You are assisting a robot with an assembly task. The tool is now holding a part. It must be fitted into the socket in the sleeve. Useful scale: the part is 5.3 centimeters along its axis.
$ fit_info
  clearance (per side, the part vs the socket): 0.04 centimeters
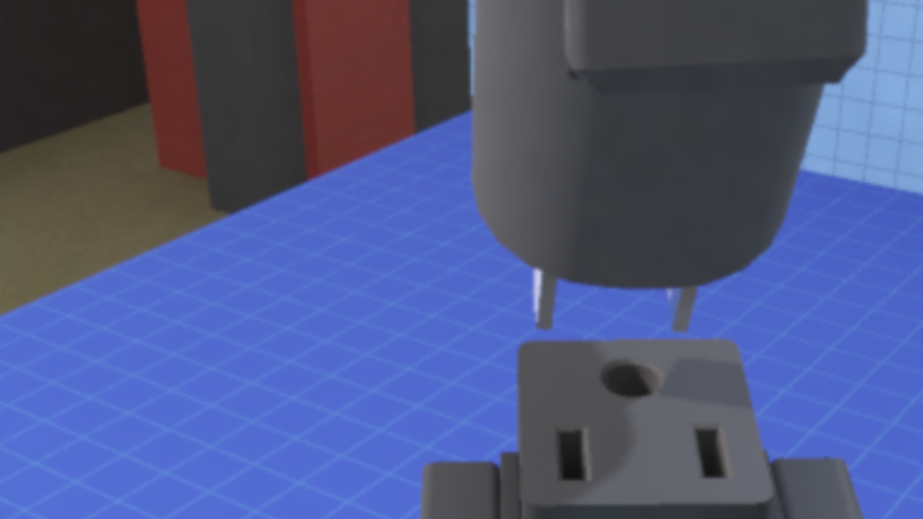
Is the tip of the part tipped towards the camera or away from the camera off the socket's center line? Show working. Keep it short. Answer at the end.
If it were straight, the part would be seen about 57° from end-on
It's seen about 40° from end-on
Its tail end leans 57 - 40 = 17° towards the camera, so its tip points away from the camera
So: away

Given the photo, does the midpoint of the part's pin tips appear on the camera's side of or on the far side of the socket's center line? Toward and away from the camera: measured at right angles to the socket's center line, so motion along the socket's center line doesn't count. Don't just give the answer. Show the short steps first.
Tip at (607, 265), socket at (637, 415)
Gap along the axis ≈ 9.1 mm
Pushed straight in, it lands at (603, 341)
Its miss has a component of 71.9 px away from the camera
Scale that way ≈ 6.22 px/mm
Offset = 71.9 / 6.22 = 11.6 mm
So: far side
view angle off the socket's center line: 51 degrees
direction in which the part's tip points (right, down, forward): [-0.03, 0.57, 0.82]
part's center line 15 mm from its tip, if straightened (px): (613, 125)
